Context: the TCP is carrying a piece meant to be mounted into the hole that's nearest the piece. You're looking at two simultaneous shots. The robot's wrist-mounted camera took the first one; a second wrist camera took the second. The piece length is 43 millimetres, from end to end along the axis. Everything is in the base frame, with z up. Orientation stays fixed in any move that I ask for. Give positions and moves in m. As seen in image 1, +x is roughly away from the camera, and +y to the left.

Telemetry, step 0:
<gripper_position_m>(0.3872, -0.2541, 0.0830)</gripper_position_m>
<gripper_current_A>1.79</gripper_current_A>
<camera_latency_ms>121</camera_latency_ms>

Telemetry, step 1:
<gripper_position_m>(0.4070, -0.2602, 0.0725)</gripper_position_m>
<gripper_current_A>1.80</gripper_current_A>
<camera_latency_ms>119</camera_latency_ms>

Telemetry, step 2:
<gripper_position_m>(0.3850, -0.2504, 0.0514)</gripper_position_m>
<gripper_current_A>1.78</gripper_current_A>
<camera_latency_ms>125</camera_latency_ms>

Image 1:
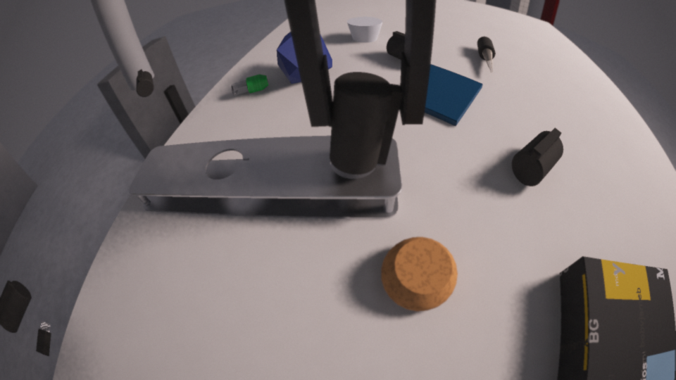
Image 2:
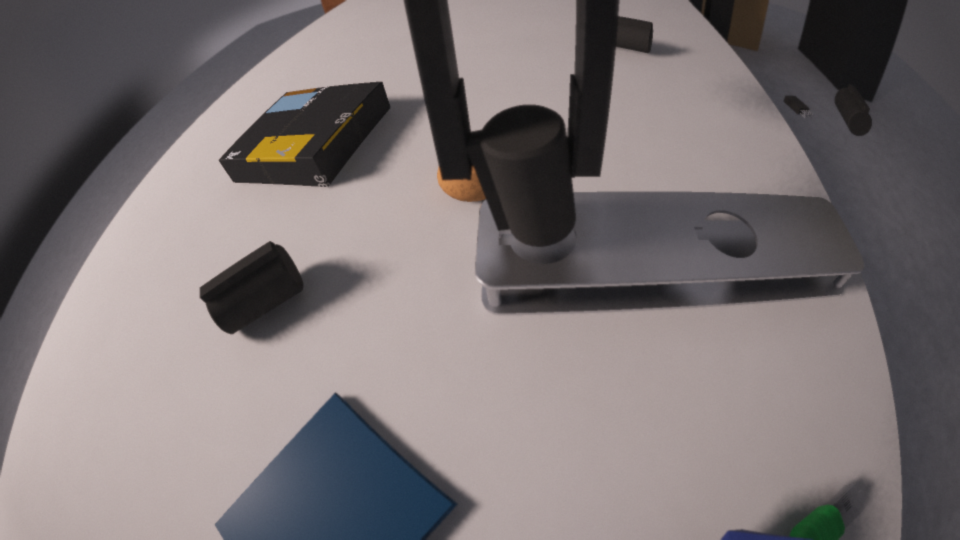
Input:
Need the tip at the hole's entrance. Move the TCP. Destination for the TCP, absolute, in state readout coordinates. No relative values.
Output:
(0.3884, -0.2506, 0.0465)

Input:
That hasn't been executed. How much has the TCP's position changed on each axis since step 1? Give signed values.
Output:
(-0.0220, 0.0098, -0.0211)

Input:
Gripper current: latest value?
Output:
1.78 A

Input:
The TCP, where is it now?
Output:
(0.3850, -0.2504, 0.0514)
